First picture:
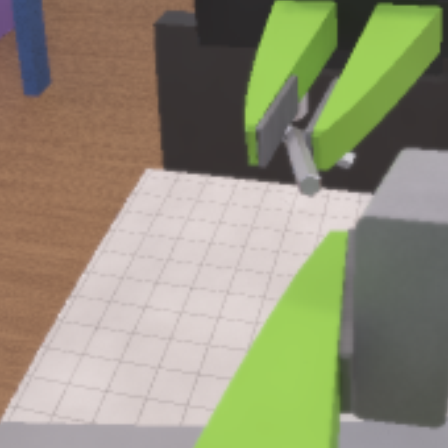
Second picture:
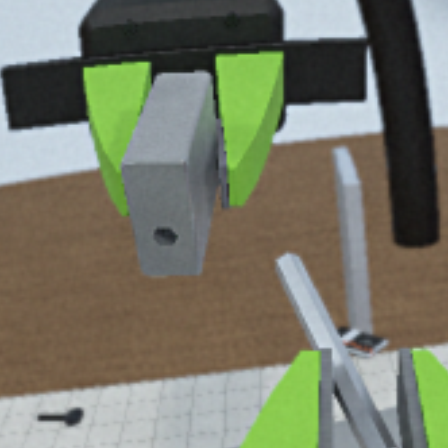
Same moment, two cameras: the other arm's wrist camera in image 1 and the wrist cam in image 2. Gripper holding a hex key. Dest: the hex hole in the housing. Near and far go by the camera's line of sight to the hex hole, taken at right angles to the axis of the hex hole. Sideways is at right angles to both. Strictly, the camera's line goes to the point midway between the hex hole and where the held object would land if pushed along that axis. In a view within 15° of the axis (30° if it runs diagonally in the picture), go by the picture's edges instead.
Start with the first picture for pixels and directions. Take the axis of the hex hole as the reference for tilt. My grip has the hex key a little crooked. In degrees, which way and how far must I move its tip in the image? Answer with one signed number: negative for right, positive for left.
17°
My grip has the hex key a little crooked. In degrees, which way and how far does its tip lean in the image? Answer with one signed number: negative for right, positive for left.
-17°
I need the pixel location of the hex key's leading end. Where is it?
(310, 185)
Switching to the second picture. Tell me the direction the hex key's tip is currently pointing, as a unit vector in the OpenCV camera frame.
[-0.36, -0.67, 0.65]
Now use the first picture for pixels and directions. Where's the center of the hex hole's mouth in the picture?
(431, 252)
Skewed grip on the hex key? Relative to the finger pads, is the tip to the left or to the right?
Right
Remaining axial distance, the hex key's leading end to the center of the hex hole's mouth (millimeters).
16.0 mm
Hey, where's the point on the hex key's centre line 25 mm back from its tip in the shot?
(300, 157)
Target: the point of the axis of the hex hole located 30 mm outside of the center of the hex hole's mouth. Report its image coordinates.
(445, 205)
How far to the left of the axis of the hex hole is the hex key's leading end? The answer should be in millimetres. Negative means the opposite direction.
27.2
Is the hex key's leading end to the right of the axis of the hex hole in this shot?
No
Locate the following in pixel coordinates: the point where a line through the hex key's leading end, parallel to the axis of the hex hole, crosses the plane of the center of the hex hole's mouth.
(288, 208)
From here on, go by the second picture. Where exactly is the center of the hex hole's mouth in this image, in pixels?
(164, 236)
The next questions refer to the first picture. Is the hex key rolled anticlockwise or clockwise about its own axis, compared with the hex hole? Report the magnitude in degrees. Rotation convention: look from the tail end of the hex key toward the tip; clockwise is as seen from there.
24° anticlockwise
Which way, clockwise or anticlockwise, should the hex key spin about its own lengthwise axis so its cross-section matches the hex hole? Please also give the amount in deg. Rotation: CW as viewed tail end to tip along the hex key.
24° clockwise
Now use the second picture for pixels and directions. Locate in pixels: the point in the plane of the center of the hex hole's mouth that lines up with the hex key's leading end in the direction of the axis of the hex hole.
(290, 212)
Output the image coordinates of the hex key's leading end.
(286, 262)
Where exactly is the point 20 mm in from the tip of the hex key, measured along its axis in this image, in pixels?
(321, 333)
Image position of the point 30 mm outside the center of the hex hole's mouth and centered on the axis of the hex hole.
(140, 336)
